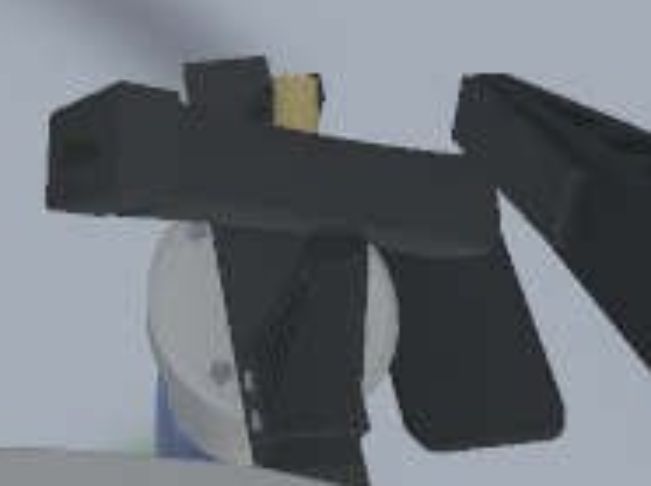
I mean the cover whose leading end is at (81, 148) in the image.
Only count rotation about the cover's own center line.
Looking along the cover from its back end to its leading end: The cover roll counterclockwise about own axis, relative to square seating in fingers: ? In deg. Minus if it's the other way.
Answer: 15.6
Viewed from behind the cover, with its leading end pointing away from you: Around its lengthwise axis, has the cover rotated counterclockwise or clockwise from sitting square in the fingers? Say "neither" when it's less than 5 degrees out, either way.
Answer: counterclockwise
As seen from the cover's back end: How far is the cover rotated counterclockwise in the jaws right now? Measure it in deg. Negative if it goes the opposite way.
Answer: 15.6
